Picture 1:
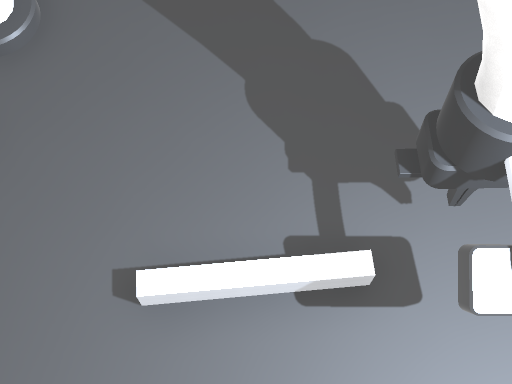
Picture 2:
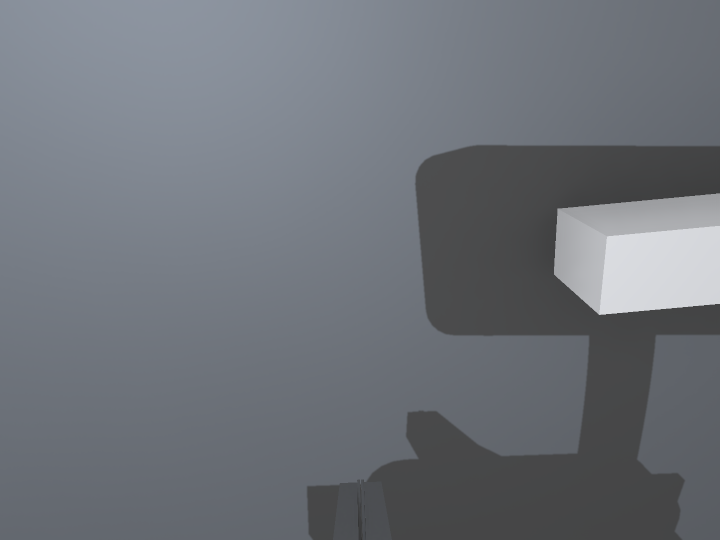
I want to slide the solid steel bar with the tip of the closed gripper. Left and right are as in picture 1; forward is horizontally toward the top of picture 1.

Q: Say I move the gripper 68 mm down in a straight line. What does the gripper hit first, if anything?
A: The table
